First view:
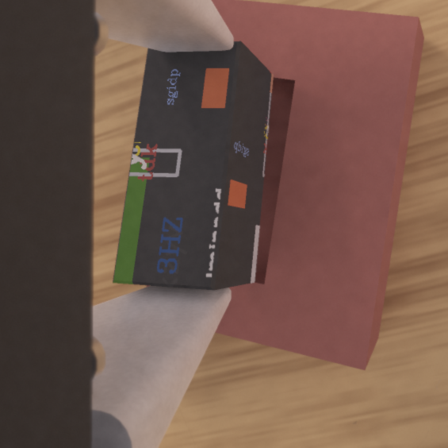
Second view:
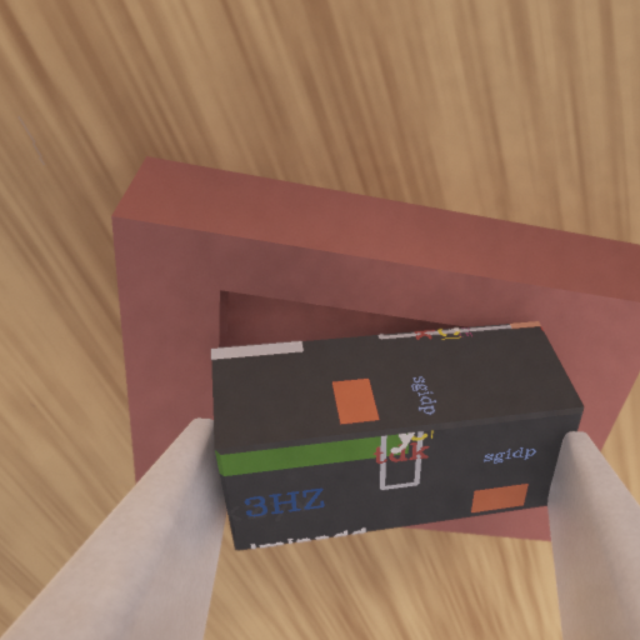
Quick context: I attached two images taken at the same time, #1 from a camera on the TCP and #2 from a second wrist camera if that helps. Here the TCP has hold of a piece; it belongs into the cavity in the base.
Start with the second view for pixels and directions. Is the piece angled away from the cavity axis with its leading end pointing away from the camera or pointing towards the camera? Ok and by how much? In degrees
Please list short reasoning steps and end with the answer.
Leading end at [381, 384]
20 mm back along its center line: [404, 471]
If it were straight, that would be at [379, 469]
The difference has a component of 2.9 px away from the camera
At about 4.62 px/mm, that's 2.9 / 4.62 = 0.6 mm
Its rear end leans asin(0.6 / 20) = 2° that way, so its leading end points towards the camera
So: Towards, 2°
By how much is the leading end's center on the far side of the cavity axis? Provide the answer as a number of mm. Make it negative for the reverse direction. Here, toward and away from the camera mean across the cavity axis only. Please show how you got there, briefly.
The second view: leading end at [381, 384], cavity at [377, 371]
The first view: leading end at [223, 173], cavity at [237, 175]
Let g be the gap along the axis, d the offset away from the second view's camera, and s the offset to the right in the second view
s ≈ 0.7 mm
In the second view it looks 2.3 mm out along the axis: 0.62 g + 0.78 d = 2.3
In the first view it looks 3.4 mm out along the axis: 0.44 g - 0.89 d - 0.1 s = 3.4
Solving: g = 5.3 mm, d = -1.3 mm
So: -1.3
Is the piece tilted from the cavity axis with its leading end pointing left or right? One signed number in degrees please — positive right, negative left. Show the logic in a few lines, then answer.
Leading end at [381, 384]
20 mm back along its center line: [404, 471]
If it were straight, that would be at [379, 469]
The difference has a component of 25.0 px right
At about 6.66 px/mm, that's 25.0 / 6.66 = 3.8 mm
Its rear end leans asin(3.8 / 20) = 11° that way, so its leading end points left
So: -11
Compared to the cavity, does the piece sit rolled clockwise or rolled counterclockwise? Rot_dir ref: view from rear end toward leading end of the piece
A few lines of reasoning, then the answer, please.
Across its leading end, its midline runs from [224, 400] to [523, 370]
Matched to the cavity, that would run from [223, 383] to [519, 385]
So it's rolled about 8° counterclockwise
So: Counterclockwise
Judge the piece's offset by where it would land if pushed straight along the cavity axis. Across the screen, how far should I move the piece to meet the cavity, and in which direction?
0.7 mm to the left
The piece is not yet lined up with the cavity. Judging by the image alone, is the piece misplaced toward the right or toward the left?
Toward the right
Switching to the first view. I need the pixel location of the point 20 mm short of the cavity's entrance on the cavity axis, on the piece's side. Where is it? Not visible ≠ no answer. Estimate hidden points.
[197, 178]
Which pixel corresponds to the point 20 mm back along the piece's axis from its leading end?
[183, 159]
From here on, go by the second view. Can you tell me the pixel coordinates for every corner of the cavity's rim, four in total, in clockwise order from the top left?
[219, 290], [544, 338], [507, 437], [218, 402]
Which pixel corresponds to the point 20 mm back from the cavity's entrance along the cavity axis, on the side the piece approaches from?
[375, 451]
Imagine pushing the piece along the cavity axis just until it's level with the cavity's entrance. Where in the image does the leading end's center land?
[381, 365]
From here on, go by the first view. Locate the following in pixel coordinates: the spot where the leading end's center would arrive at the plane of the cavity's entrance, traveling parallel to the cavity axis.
[233, 172]
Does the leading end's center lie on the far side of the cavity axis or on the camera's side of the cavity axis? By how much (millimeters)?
Far side, 1.2 mm
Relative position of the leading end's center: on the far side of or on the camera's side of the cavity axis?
Far side
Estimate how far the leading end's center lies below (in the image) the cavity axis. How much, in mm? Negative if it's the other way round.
-0.8
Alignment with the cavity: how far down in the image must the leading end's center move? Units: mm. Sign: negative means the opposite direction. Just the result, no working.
0.8
